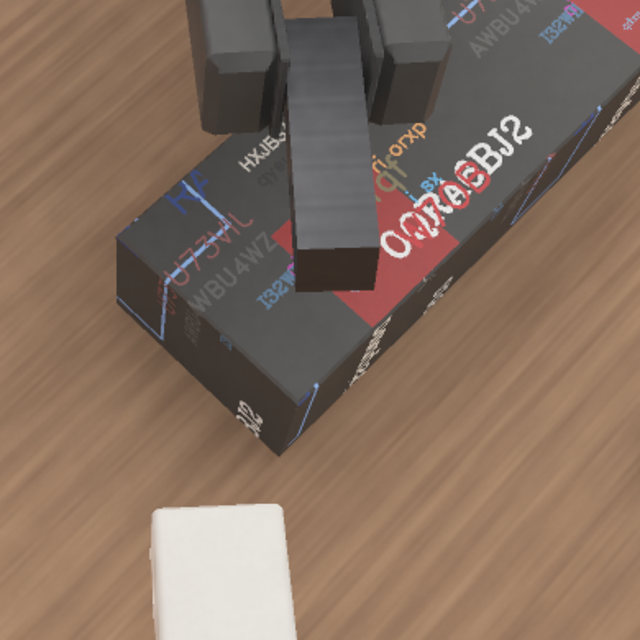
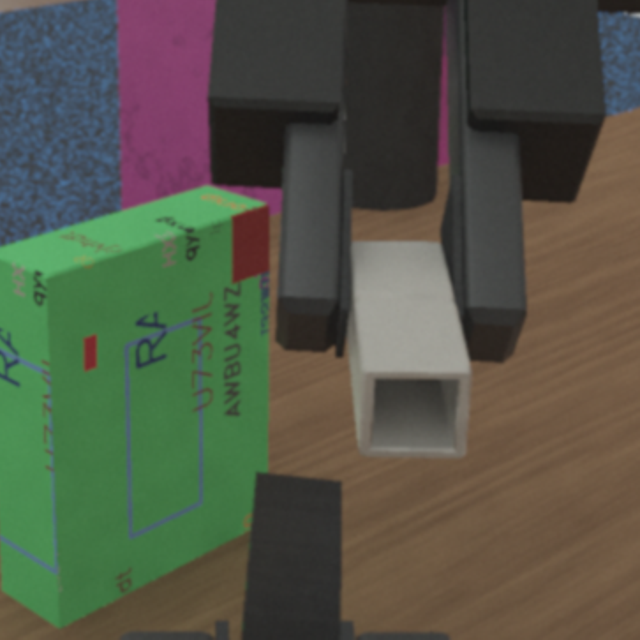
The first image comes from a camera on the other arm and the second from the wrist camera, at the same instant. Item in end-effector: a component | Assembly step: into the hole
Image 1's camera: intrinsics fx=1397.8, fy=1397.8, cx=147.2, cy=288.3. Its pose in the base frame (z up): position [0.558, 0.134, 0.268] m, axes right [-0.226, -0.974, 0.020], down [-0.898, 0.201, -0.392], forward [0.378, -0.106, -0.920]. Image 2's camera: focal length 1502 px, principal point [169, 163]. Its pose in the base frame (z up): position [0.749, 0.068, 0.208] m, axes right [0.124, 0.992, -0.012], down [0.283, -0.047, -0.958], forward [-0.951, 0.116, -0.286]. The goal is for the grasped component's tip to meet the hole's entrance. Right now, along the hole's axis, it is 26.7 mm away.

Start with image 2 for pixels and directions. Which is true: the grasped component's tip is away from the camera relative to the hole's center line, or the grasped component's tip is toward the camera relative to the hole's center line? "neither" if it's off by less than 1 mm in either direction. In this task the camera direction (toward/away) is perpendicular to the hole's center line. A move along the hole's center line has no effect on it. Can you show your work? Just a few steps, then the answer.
Image 2: tip at [294, 510], hole at [414, 415]
Image 1: tip at [336, 270], hole at [214, 529]
Let g be the gap along the axis, d the offset away from image 2's camera, and s the offset to the right in image 2
s ≈ -14.3 mm
In image 2 it looks 7.9 mm out along the axis: 0.57 g + 0.82 d + 0.06 s = 7.9
In image 1 it looks 26.8 mm out along the axis: 0.93 g - 0.36 d + 0.07 s = 26.8
Solving: g = 26.8 mm, d = -8.0 mm
So: Toward
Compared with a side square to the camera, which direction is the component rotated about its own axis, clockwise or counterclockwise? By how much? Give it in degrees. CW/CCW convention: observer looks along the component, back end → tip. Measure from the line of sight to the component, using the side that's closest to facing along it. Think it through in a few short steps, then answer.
Across its tip, its midline runs from [252, 505] to [337, 515]
Square to the camera, that would run from [252, 507] to [337, 513]
So it's rolled about 3° clockwise
So: Clockwise, 3°
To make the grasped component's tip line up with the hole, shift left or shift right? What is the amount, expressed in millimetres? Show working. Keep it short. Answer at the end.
Tip at [294, 510], hole at [414, 415]
Gap along the axis ≈ 26.7 mm
Pushed straight in, it lands at [289, 368]
Its miss has a component of 119.8 px left
Scale that way ≈ 8.39 px/mm
Offset = 119.8 / 8.39 = 14.3 mm
So: Right, 14.3 mm
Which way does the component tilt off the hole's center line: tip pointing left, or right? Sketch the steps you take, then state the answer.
Tip at [294, 510]
10 mm back along its center line: [291, 576]
If it were straight, that would be at [297, 575]
The difference has a component of 5.6 px left
At about 10.3 px/mm, that's 5.6 / 10.3 = 0.5 mm
Its back end leans asin(0.5 / 10) = 3° that way, so its tip points right
So: Right
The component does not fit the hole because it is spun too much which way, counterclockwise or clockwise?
clockwise
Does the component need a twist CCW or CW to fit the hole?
It needs a 4° twist CCW.
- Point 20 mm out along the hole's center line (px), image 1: [200, 357]
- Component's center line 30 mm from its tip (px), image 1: [319, 60]
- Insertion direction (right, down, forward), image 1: [0.05, 0.85, -0.52]
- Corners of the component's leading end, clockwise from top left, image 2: [255, 471], [342, 481], [333, 548], [249, 539]
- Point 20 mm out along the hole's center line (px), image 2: [432, 521]
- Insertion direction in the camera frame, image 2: [0.05, -0.42, 0.90]
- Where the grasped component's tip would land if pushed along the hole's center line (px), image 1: [369, 498]
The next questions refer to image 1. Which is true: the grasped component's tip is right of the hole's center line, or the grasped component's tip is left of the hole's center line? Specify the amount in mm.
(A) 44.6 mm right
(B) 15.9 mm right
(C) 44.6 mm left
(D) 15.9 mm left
B
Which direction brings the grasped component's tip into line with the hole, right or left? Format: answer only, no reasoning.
Left
